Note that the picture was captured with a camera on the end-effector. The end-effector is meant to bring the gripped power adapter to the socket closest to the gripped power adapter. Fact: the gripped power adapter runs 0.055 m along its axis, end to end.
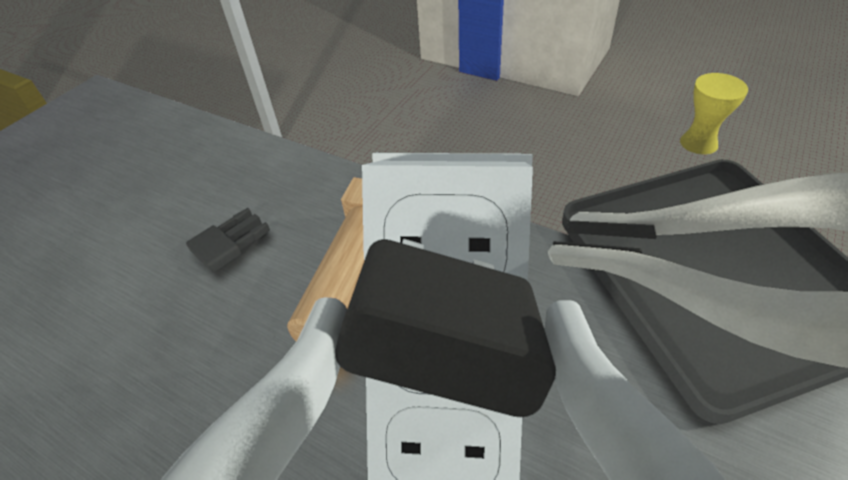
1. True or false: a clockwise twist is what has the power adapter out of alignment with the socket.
True
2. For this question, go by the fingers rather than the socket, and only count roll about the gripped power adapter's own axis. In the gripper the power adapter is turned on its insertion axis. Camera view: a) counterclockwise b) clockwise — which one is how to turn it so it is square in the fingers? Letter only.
a
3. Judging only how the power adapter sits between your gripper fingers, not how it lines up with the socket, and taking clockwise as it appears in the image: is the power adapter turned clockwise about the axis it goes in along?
Yes
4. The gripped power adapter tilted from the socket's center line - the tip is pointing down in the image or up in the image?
up
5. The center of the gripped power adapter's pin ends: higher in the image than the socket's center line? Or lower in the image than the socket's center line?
lower
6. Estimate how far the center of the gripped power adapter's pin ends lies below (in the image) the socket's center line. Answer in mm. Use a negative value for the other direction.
+2
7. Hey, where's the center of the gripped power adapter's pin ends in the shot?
(446, 257)
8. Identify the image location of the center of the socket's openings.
(444, 244)
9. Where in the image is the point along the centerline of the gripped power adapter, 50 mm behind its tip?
(445, 352)
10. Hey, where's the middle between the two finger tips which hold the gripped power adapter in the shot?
(445, 321)
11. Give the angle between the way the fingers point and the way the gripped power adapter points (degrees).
0 degrees
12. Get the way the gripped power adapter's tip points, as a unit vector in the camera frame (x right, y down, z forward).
[0.05, -0.39, 0.92]
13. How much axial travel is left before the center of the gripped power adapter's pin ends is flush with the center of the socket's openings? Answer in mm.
Unclear when looking along the axis: about 4 to 22 mm. A look from the side would help.
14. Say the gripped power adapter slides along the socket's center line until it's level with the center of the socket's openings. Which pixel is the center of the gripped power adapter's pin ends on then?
(448, 250)
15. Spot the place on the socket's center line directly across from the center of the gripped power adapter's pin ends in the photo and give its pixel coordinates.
(442, 250)
